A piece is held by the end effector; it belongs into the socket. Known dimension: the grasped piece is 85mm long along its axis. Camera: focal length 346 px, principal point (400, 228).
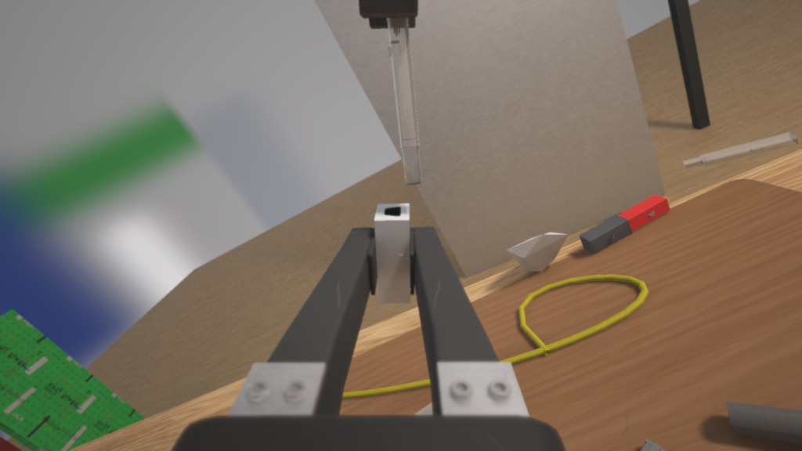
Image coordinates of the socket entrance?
(392, 211)
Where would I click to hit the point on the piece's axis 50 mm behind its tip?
(400, 55)
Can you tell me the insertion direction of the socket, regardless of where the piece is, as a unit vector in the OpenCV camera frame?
[0.02, 0.91, 0.41]
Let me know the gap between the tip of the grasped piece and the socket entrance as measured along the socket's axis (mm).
12 mm
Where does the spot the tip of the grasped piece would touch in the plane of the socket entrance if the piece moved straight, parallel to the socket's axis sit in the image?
(413, 211)
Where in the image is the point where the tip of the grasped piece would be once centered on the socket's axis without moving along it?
(391, 184)
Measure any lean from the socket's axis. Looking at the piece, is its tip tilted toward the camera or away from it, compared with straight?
toward
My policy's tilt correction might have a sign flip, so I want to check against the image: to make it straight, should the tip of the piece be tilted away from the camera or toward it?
The tip should be tilted away from the camera.
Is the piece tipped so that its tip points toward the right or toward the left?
Its tip points toward the right.
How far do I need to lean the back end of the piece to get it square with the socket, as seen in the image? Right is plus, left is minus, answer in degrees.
5°
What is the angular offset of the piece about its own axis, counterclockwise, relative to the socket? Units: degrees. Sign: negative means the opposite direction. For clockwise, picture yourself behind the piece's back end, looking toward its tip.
4
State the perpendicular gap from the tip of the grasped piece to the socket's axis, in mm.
9 mm
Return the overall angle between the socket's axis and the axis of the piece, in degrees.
13°
